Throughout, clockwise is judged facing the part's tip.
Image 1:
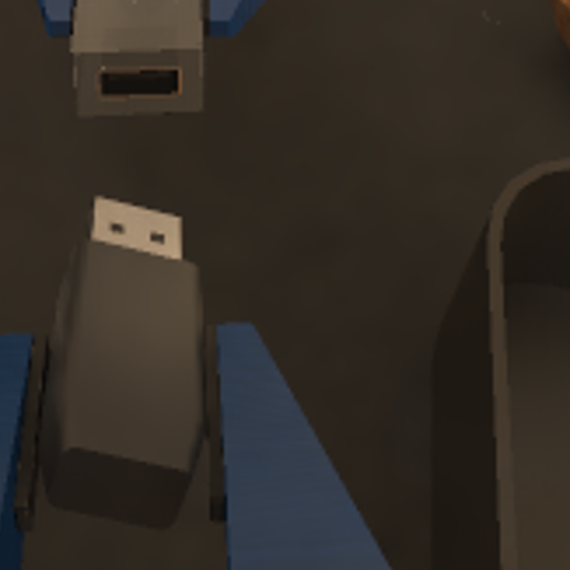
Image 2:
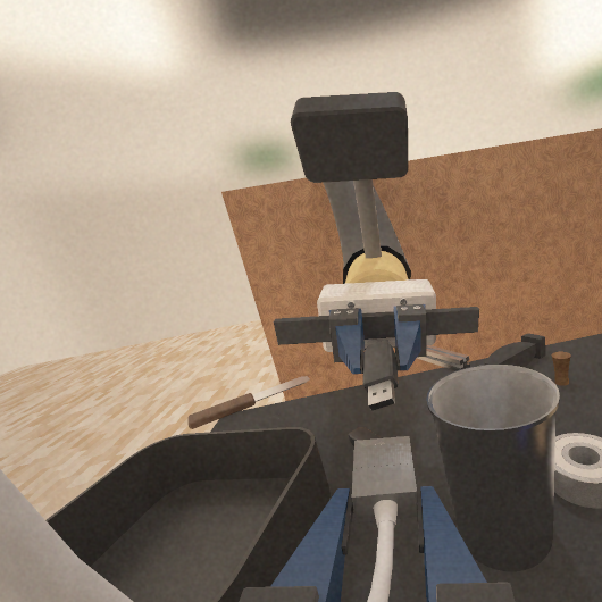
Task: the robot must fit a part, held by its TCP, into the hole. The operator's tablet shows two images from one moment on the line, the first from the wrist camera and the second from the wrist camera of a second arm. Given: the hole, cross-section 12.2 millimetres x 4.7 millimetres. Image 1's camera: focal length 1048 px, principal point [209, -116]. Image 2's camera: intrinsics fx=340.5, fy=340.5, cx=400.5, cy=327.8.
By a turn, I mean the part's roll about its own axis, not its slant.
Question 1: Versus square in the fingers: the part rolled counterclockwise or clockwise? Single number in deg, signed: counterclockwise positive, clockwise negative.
+19
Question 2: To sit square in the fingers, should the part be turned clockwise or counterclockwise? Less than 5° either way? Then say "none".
Clockwise
